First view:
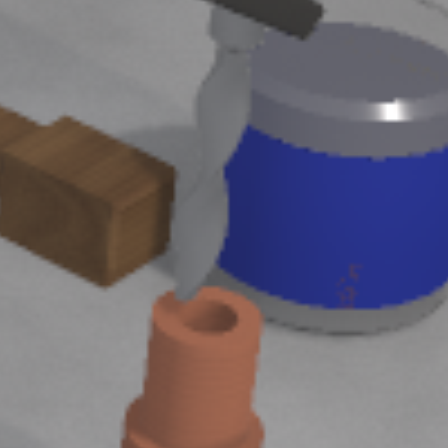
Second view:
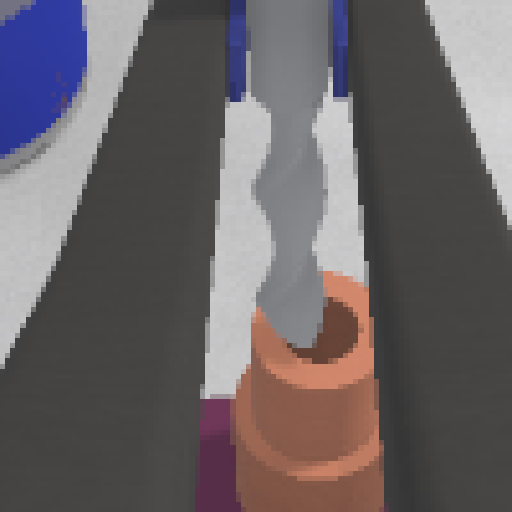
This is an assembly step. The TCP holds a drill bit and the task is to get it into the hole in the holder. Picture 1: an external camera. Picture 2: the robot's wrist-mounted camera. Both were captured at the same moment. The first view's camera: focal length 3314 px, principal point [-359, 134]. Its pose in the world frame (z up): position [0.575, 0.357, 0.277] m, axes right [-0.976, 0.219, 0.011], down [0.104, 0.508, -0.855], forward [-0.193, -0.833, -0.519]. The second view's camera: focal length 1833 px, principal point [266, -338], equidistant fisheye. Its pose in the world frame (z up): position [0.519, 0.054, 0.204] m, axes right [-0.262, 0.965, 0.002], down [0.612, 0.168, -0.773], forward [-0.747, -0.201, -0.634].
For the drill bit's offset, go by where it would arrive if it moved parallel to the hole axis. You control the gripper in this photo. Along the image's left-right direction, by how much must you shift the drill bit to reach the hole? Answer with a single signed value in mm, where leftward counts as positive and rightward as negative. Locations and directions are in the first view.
-3 mm
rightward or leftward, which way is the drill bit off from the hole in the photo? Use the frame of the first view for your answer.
leftward
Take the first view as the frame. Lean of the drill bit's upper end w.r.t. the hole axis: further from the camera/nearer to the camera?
Further
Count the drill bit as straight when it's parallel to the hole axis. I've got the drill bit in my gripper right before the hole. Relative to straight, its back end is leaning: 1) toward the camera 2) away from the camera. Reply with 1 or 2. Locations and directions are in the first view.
2
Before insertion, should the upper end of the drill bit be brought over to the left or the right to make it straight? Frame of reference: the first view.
left
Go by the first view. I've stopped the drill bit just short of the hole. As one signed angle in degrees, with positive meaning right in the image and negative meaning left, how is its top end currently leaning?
3°
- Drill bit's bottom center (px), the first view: [187, 289]
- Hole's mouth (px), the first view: [207, 316]
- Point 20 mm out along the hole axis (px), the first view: [223, 182]
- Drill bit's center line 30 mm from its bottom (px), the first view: [227, 79]
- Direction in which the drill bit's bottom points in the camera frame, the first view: [-0.08, 0.88, 0.47]
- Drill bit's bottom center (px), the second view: [289, 325]
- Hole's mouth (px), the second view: [320, 329]
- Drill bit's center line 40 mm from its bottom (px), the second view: [288, 51]
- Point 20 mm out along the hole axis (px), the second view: [326, 222]
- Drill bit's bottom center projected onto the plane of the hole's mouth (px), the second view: [289, 338]
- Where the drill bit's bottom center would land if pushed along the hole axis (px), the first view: [185, 305]
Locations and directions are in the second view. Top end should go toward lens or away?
toward
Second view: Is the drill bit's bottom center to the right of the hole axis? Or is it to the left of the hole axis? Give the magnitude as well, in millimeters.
Left, 3 mm
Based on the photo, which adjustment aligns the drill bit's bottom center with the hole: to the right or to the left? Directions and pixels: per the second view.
Right
